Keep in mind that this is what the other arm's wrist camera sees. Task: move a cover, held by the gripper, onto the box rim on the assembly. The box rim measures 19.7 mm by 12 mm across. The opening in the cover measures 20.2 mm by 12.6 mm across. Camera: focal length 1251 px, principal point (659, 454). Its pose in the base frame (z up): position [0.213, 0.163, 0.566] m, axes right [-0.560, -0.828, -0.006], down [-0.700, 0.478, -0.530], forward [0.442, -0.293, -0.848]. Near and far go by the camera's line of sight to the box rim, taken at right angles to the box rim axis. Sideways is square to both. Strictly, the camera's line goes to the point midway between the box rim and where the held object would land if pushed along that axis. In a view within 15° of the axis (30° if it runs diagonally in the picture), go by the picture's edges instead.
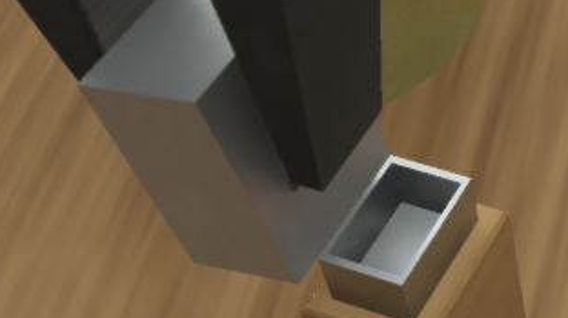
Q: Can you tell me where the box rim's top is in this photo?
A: (396, 217)
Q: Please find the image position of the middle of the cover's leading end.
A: (295, 208)
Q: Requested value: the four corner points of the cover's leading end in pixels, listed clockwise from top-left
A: (291, 139), (391, 155), (299, 286), (194, 264)
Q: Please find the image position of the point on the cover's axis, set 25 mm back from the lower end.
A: (208, 46)
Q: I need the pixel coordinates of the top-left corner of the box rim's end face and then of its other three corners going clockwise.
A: (390, 155), (470, 178), (401, 285), (317, 258)
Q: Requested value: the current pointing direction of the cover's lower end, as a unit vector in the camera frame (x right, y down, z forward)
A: [0.16, 0.58, 0.80]
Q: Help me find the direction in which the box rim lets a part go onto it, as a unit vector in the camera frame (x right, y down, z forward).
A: [0.01, 0.53, 0.85]
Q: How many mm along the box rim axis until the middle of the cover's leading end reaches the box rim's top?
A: 1.5 mm
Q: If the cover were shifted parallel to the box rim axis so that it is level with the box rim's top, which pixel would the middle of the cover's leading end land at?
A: (298, 216)
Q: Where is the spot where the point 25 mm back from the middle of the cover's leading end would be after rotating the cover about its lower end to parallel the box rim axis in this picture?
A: (238, 53)
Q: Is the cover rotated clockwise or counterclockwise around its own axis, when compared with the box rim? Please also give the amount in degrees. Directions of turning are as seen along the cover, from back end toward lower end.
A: 0.0°
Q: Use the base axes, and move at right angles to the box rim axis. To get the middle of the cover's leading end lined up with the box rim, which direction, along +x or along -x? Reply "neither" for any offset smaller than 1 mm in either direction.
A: -x
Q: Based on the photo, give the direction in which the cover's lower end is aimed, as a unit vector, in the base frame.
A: [-0.14, -0.09, -0.99]
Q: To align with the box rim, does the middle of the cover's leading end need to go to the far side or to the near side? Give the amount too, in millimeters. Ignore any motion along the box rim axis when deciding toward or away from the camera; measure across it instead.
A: Near side, 4.6 mm
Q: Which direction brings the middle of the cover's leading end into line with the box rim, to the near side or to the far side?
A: Near side
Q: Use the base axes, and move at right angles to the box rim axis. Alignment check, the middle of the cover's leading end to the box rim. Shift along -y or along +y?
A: -y
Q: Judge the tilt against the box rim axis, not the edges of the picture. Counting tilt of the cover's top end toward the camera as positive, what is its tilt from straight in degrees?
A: -6.5°
